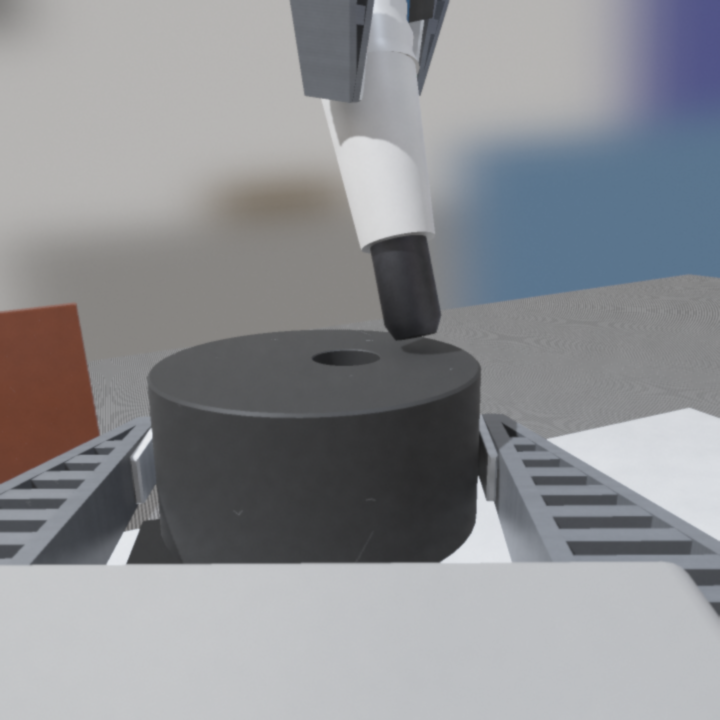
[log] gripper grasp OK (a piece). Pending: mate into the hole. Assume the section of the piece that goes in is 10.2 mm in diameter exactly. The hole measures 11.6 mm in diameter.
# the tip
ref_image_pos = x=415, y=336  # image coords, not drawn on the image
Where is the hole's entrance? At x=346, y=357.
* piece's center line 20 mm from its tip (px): x=394, y=225
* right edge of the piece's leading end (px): x=436, y=332
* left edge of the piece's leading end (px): x=395, y=340
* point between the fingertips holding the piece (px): x=368, y=95
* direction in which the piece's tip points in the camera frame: [0.18, 0.98, -0.04]
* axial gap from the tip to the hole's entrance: 2.8 mm
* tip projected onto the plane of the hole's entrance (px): x=415, y=352
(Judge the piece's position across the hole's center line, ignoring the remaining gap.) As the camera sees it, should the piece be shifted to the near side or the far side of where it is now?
the near side
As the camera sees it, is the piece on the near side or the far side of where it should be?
the far side
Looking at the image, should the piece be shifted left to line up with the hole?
Yes
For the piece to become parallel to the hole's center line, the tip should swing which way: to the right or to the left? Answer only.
left
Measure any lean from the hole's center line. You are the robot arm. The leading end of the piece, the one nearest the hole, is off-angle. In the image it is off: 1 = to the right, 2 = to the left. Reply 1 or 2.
1
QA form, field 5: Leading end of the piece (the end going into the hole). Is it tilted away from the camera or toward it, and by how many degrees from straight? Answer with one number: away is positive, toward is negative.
-16°
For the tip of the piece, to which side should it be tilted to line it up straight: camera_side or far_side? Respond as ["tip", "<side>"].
["tip", "far_side"]
